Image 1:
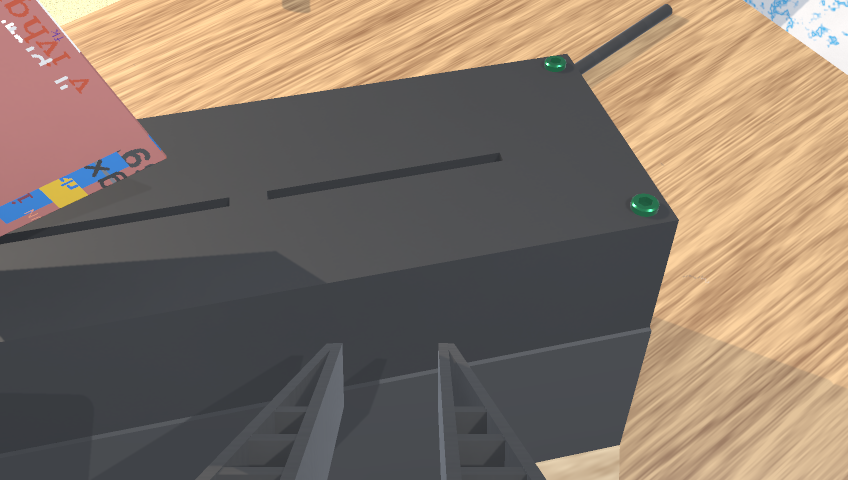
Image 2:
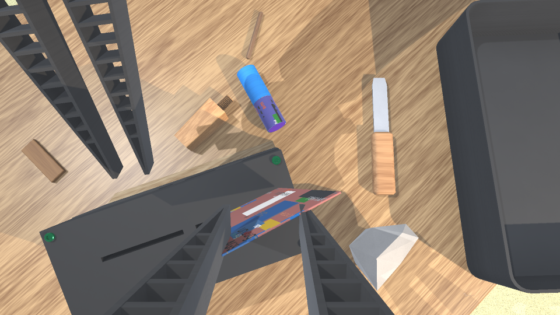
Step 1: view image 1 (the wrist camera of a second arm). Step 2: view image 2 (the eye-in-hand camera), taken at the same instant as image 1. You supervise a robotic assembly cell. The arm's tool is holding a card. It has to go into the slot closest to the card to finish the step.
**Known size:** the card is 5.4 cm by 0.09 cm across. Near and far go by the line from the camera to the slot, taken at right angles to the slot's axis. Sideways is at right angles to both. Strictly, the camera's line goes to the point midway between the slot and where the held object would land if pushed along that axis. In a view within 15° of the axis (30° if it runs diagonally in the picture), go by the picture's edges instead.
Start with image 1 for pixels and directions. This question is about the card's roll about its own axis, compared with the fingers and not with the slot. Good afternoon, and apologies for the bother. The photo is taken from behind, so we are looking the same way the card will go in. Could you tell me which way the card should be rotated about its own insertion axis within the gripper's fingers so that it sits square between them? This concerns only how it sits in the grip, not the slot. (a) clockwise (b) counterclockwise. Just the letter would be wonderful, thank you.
a
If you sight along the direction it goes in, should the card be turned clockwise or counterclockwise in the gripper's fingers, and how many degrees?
Clockwise, 25 degrees
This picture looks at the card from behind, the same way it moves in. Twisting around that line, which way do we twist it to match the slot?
Clockwise.
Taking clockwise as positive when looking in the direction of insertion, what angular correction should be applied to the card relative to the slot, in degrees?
5°
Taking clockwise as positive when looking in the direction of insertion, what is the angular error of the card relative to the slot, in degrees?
-5°
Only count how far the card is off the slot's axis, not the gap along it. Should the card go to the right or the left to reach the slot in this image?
The right
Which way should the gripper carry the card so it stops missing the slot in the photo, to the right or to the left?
It should carry it to the right.
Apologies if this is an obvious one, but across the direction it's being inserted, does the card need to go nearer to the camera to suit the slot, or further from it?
further
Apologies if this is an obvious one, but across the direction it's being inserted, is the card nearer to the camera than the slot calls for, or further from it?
nearer
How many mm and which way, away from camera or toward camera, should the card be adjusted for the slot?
2.0 mm away from the camera.
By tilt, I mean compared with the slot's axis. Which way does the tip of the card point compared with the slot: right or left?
Right
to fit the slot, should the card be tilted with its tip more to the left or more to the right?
left
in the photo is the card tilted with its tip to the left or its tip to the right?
right
